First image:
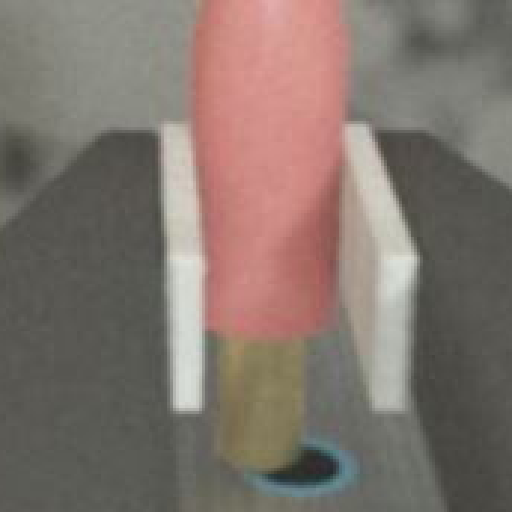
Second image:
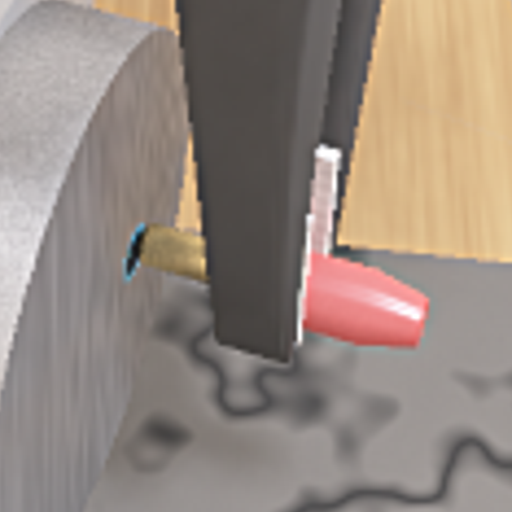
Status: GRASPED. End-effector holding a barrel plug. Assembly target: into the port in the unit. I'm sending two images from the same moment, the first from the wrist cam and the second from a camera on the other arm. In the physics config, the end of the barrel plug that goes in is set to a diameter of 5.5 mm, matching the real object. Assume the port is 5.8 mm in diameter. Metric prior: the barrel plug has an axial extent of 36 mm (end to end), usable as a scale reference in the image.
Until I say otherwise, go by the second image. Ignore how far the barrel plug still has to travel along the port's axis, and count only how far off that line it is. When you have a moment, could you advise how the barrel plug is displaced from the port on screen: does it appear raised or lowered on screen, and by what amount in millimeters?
Raised, 2 mm
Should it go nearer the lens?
Yes
